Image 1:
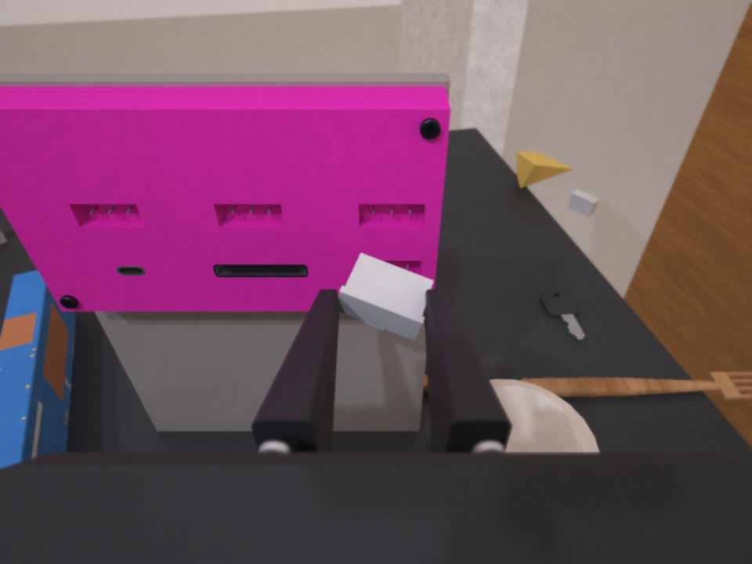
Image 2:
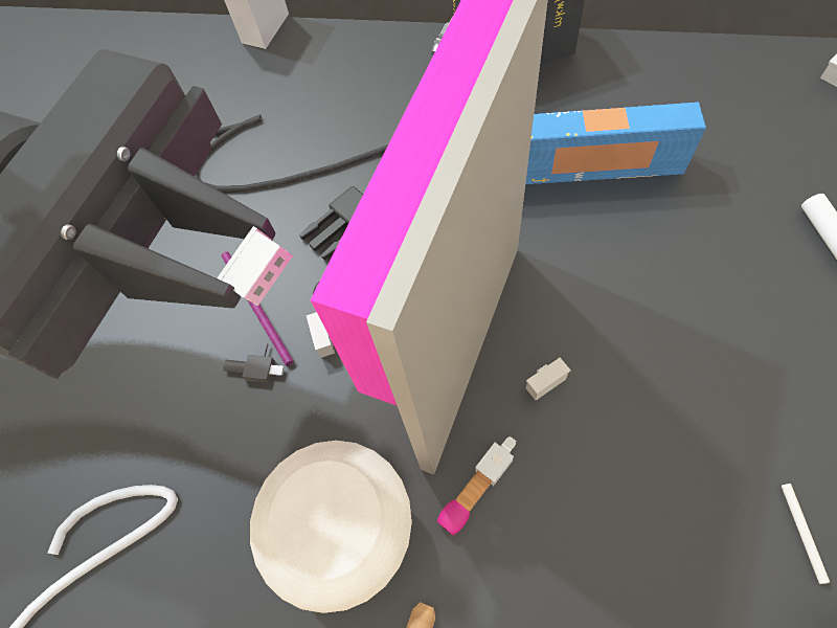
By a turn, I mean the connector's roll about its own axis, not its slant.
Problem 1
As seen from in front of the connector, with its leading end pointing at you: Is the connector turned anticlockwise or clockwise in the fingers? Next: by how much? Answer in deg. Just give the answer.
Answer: anticlockwise, 12°
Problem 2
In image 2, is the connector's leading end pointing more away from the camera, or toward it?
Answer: toward
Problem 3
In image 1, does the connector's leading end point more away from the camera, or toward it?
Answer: away
